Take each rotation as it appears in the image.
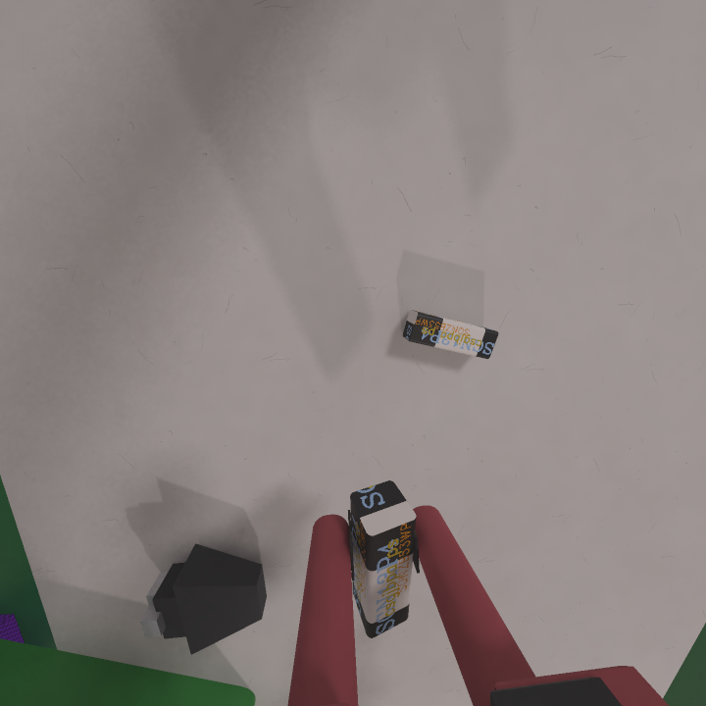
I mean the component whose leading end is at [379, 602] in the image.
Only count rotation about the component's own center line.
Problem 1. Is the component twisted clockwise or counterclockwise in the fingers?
counterclockwise
